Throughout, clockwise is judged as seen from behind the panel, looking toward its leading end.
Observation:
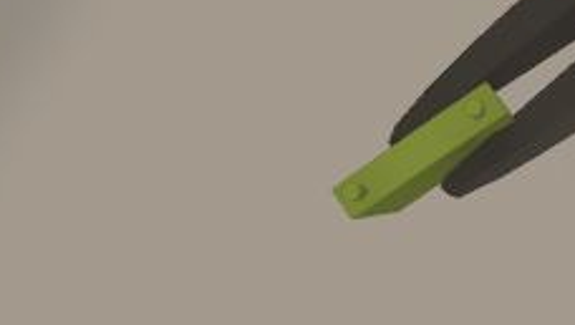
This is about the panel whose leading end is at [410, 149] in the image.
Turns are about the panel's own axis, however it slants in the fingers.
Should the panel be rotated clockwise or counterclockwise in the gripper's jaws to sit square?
clockwise
